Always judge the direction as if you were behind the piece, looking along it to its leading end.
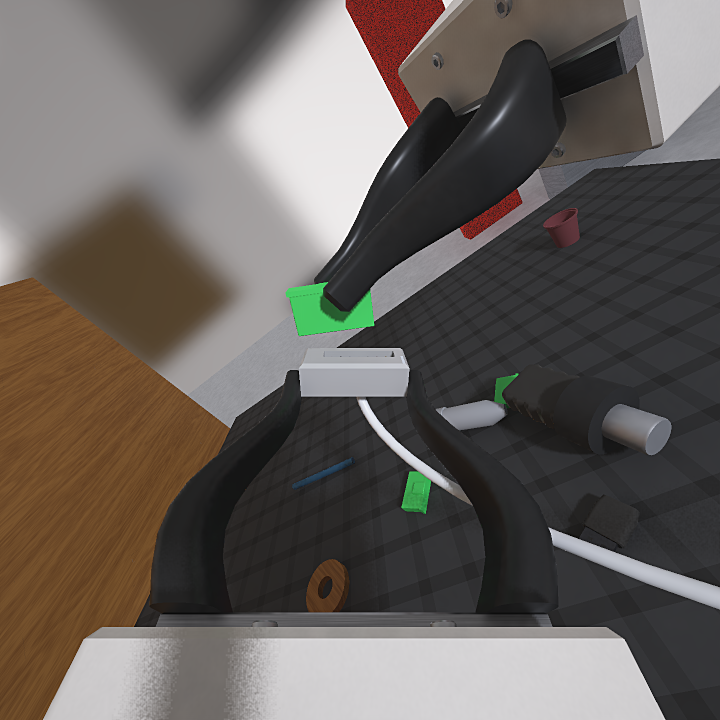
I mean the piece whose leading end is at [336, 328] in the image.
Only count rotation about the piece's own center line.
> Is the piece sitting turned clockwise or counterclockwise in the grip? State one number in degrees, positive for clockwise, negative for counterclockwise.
17
